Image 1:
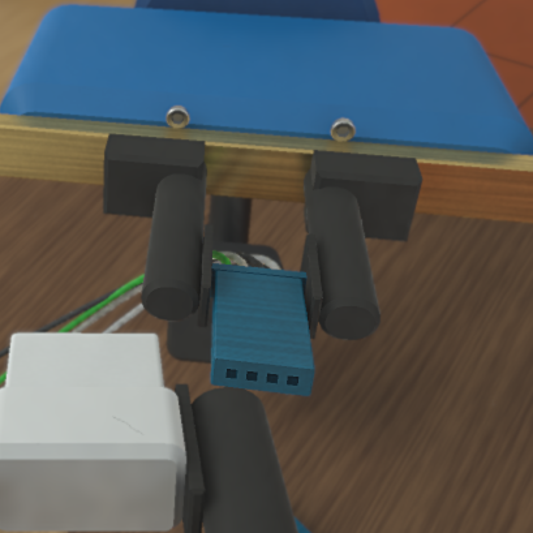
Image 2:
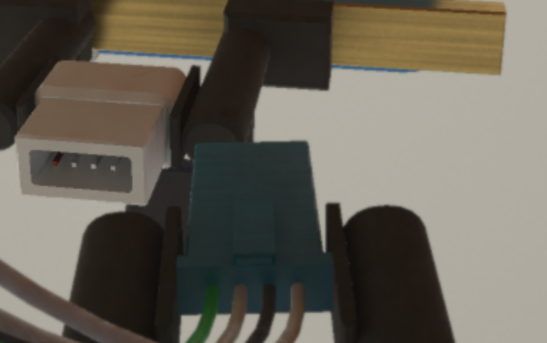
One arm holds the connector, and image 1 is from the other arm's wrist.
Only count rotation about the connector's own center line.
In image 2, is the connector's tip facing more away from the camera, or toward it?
Away
